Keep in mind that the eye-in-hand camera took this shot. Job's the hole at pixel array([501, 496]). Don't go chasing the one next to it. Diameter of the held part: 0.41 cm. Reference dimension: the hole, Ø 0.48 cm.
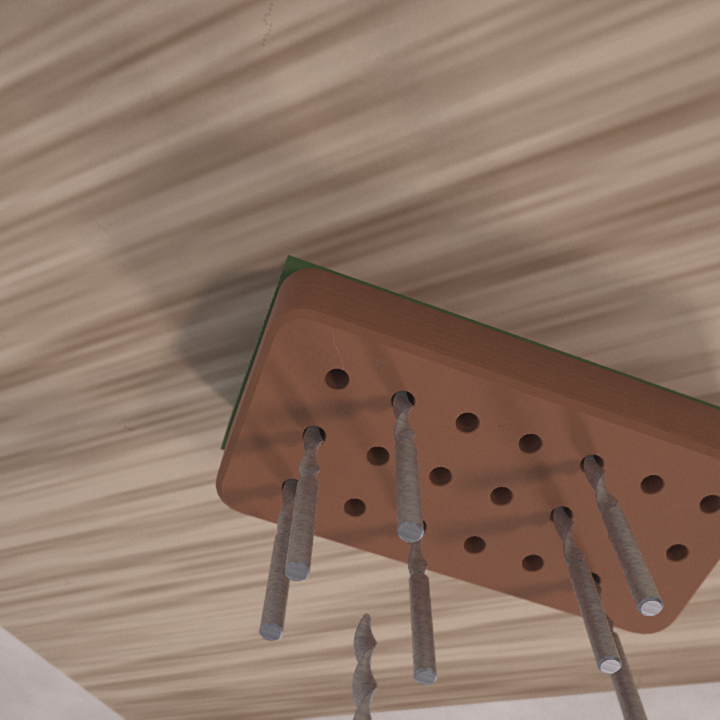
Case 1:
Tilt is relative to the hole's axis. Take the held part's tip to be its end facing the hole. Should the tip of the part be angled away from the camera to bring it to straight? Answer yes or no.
no
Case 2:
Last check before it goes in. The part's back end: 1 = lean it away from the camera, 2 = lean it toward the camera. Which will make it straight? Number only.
1
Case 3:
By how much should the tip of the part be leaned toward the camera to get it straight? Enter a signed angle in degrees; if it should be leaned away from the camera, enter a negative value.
7°
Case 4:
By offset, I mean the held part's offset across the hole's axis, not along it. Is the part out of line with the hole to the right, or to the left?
left
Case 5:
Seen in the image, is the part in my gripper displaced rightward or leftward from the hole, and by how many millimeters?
Leftward, 28.5 mm
